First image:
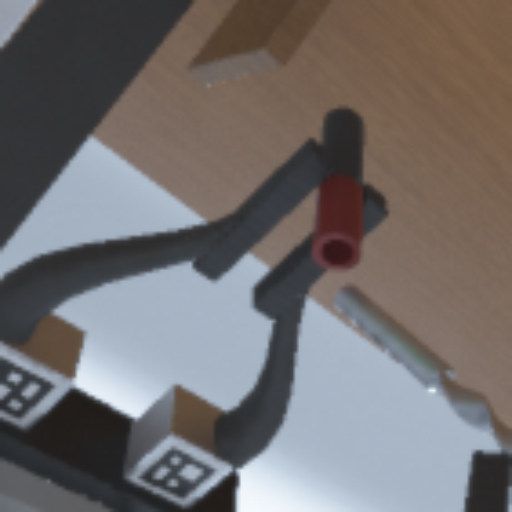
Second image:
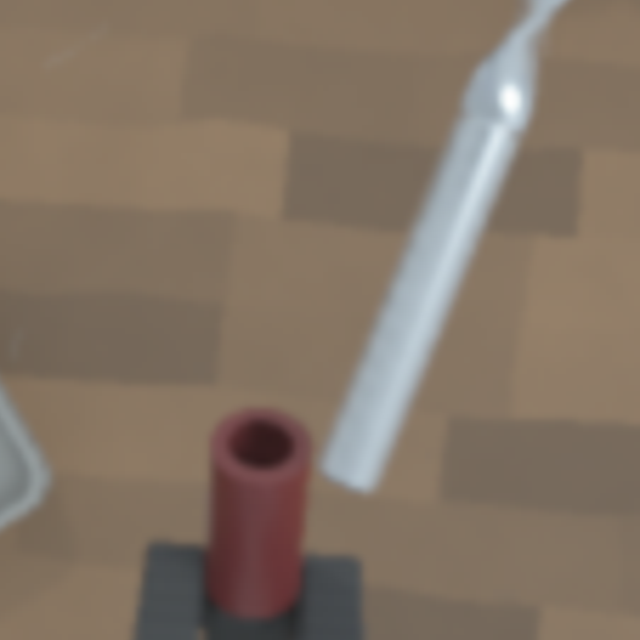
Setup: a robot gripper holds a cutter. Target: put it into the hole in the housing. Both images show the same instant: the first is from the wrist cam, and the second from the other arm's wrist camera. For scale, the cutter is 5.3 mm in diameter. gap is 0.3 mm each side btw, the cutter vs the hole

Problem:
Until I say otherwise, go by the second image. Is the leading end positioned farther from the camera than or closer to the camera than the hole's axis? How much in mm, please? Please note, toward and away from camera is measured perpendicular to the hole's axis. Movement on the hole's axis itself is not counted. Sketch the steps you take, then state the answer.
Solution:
The second image: leading end at (344, 479), hole at (261, 444)
The first image: leading end at (345, 296), hole at (337, 252)
Let g be the gap along the axis, d the offset away from the second image's camera, and s the offset to the right in the second image
s ≈ 7.2 mm
In the second image it looks -2.4 mm out along the axis: 0.69 g + 0.73 d - 0.03 s = -2.4
In the first image it looks 8.0 mm out along the axis: 0.63 g - 0.57 d + 0.53 s = 8.0
Solving: g = 2.1 mm, d = -5.0 mm
=> Closer, 5.0 mm
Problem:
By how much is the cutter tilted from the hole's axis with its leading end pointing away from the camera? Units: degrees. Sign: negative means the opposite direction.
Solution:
-30
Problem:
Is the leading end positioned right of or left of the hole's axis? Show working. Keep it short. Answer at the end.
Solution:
Leading end at (344, 479), hole at (261, 444)
Gap along the axis ≈ 2.1 mm
Pushed straight in, it lands at (342, 496)
Its miss has a component of 85.9 px right
Scale that way ≈ 11.91 px/mm
Offset = 85.9 / 11.91 = 7.2 mm
=> Right
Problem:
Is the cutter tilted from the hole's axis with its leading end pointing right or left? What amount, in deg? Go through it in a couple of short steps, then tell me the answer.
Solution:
Leading end at (344, 479)
30 mm back along its center line: (484, 136)
If it were straight, that would be at (380, 186)
The difference has a component of 111.4 px right
At about 13.78 px/mm, that's 111.4 / 13.78 = 8.1 mm
Its back end leans asin(8.1 / 30) = 16° that way, so its leading end points left
=> Left, 16°
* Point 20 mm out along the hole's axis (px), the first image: (333, 328)
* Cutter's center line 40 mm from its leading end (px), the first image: (476, 409)
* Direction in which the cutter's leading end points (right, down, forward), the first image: [-0.63, -0.44, 0.64]
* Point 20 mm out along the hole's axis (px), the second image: (273, 265)
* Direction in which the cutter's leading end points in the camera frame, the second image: [-0.34, 0.92, 0.20]
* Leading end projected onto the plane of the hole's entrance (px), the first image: (345, 288)
